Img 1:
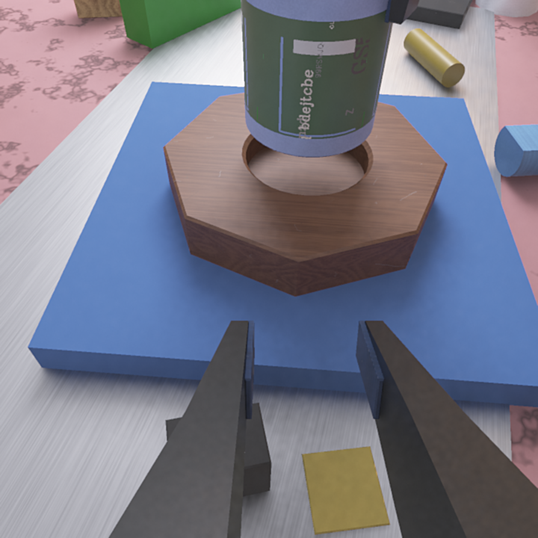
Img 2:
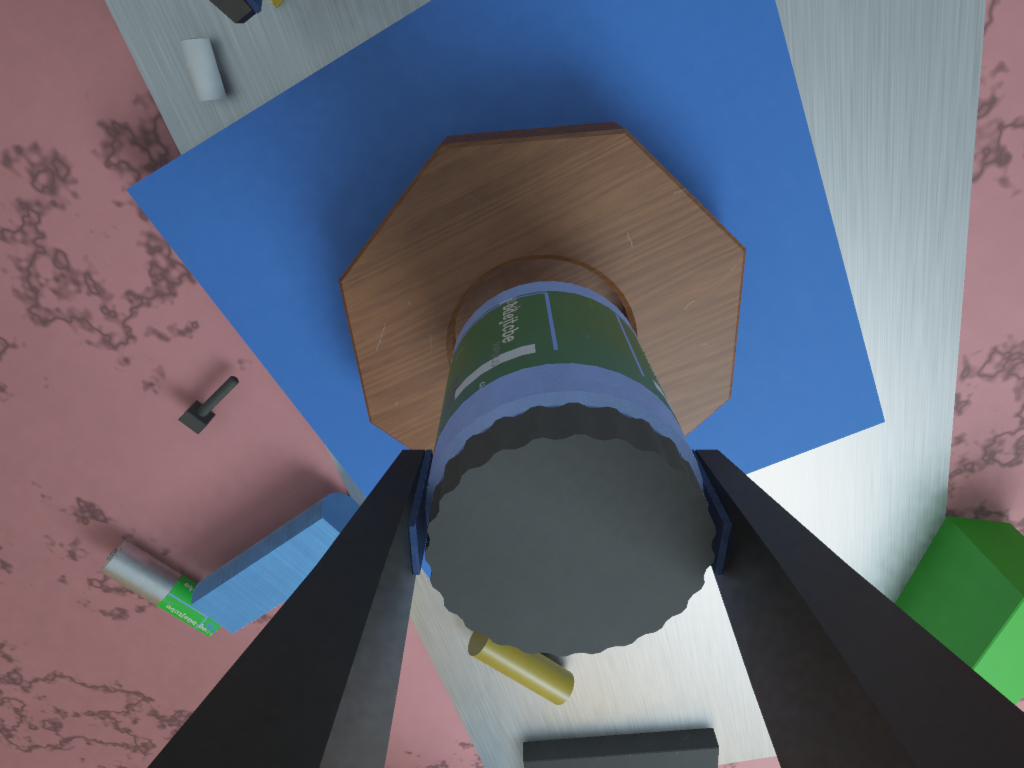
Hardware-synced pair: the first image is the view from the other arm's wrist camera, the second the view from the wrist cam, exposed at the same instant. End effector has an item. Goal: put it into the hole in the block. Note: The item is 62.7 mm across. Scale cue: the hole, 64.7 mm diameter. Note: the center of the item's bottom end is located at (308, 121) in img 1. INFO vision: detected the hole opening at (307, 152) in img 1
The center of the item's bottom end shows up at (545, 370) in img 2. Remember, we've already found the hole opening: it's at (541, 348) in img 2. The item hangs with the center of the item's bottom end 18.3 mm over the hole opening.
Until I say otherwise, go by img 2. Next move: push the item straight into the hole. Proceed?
Yes. It's lined up and straight, so push it straight in.
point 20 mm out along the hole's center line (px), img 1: (310, 118)
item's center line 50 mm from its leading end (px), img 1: (316, 15)
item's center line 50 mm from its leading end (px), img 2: (556, 454)
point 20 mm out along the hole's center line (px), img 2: (544, 373)
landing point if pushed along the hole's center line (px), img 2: (543, 347)
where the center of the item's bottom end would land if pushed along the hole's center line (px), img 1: (306, 152)
